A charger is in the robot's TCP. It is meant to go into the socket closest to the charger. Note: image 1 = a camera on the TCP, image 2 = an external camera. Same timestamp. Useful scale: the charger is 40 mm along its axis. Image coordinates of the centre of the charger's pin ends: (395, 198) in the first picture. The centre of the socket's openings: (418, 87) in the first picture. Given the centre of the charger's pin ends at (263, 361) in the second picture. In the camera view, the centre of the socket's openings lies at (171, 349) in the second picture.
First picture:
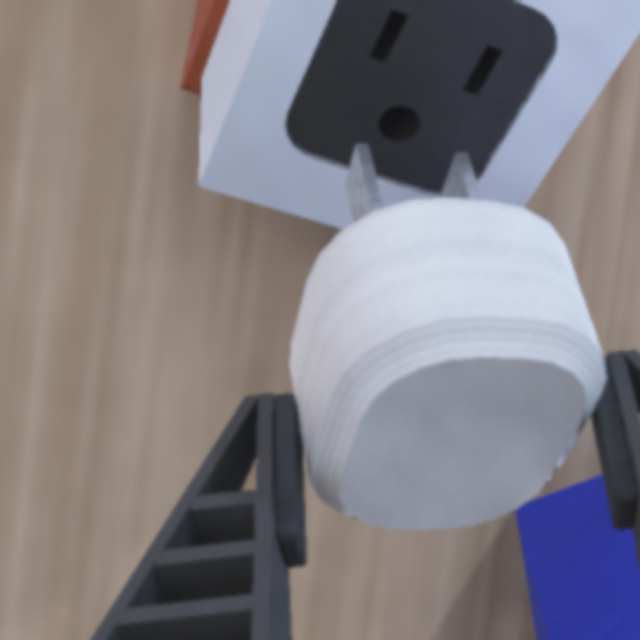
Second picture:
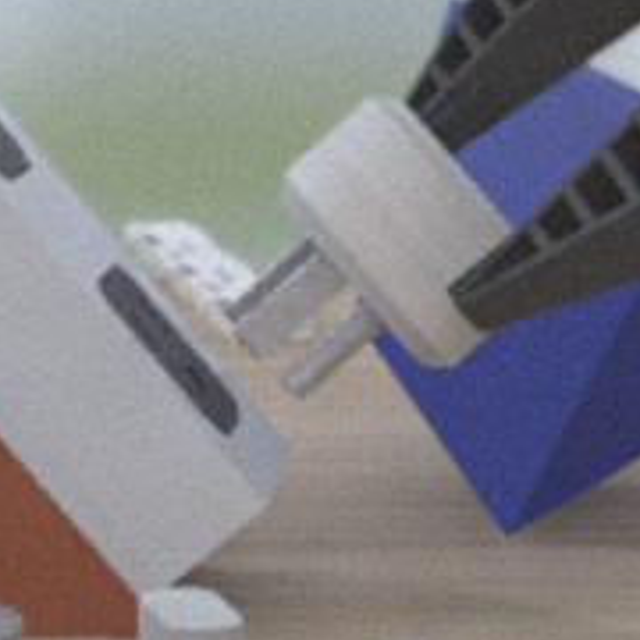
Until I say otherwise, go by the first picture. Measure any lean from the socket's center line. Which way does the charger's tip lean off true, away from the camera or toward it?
Toward
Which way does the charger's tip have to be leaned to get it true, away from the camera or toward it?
Away
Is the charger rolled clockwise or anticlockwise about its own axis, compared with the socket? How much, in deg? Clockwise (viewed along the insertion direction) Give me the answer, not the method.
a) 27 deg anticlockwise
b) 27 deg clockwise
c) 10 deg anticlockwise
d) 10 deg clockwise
c
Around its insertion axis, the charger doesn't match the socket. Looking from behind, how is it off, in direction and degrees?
Counter-clockwise by 10°
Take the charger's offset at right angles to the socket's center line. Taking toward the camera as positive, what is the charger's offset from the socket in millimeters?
-9.2 mm
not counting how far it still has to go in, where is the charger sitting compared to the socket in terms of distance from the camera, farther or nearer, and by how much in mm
farther, 9.2 mm
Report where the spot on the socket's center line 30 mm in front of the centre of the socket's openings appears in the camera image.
(439, 256)
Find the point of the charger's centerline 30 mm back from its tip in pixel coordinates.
(442, 381)
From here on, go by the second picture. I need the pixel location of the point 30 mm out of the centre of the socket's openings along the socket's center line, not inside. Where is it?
(325, 218)
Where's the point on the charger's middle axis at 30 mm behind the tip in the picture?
(417, 226)
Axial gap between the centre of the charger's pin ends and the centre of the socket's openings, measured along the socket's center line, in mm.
9.2 mm
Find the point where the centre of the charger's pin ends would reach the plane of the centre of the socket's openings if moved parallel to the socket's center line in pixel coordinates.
(216, 400)
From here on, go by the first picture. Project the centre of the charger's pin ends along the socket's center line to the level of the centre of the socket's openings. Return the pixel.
(391, 150)
